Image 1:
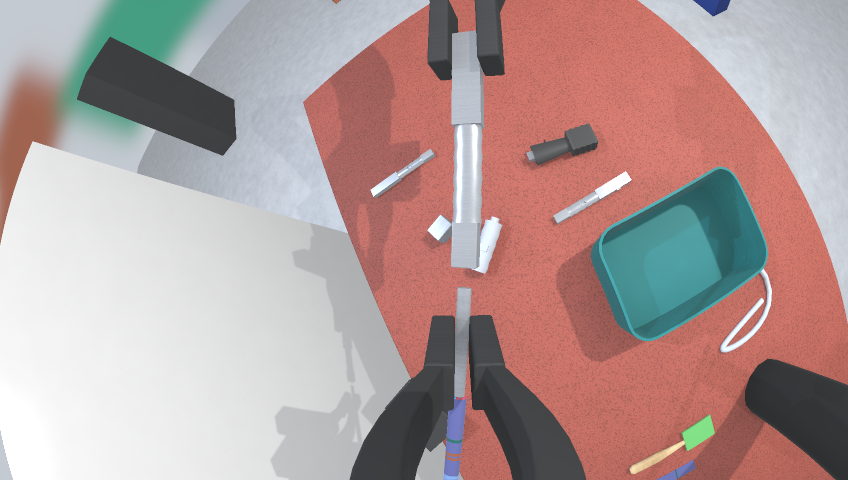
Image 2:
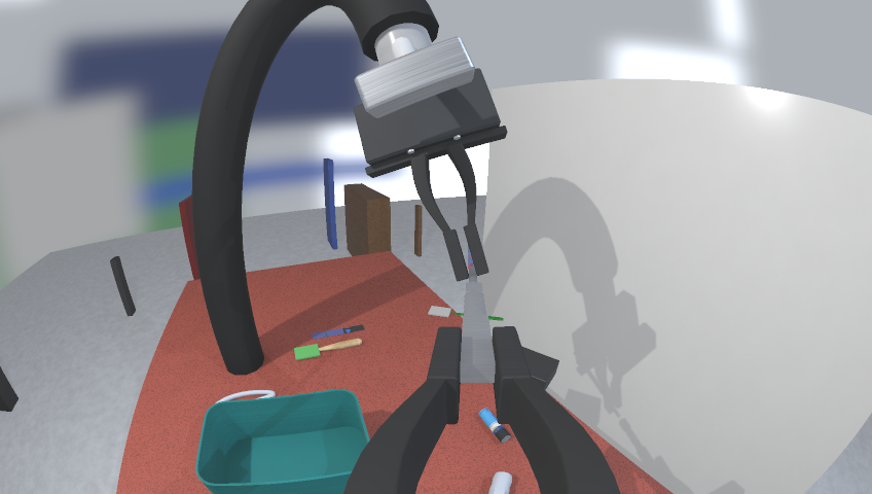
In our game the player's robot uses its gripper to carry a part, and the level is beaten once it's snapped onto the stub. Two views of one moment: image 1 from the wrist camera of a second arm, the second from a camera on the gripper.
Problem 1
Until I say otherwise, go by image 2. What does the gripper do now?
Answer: It's lined up and straight, so guide it straight on.
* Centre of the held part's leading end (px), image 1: (465, 267)
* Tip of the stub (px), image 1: (464, 287)
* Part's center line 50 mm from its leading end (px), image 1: (468, 139)
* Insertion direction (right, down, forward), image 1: [-0.03, 1.00, 0.04]
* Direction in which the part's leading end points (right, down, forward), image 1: [-0.03, 1.00, 0.04]
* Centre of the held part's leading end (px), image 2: (473, 288)
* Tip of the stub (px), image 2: (473, 284)
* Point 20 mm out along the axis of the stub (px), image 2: (473, 293)
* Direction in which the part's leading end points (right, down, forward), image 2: [0.08, -0.17, 0.98]
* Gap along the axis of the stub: 8.1 mm
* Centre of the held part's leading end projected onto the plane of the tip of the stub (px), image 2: (473, 284)
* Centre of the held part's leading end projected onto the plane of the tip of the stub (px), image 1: (464, 287)
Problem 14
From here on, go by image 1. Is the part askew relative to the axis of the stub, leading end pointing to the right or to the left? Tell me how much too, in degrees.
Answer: 0 degrees
